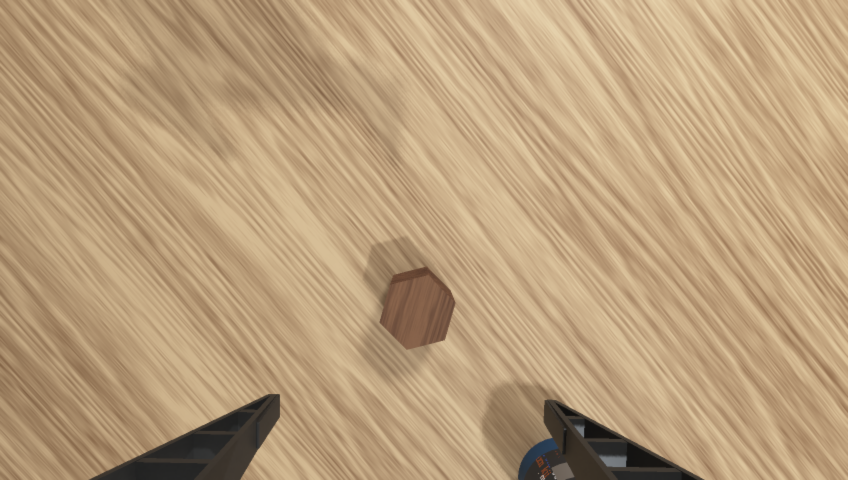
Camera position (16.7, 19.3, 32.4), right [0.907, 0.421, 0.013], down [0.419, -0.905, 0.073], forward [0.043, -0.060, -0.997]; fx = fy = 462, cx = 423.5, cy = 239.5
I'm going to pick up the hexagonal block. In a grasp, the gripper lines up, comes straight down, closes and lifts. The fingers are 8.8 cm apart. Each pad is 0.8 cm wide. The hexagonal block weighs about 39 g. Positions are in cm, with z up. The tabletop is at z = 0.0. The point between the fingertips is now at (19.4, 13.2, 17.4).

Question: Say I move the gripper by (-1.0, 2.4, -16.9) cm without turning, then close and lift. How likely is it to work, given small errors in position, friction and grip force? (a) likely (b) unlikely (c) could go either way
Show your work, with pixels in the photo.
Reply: Open fingertips: (353, 264) and (480, 267)
Their height above the table: 0.5 cm
Way in: clear.
The fingers overlap it by 3.6 cm from their tips.
They meet a corner or a slope.
That's too steep for friction to hold.
Answer: b

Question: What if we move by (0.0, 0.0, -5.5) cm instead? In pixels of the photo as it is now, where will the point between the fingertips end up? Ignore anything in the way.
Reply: (413, 355)

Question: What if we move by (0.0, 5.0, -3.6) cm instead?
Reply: (465, 260)
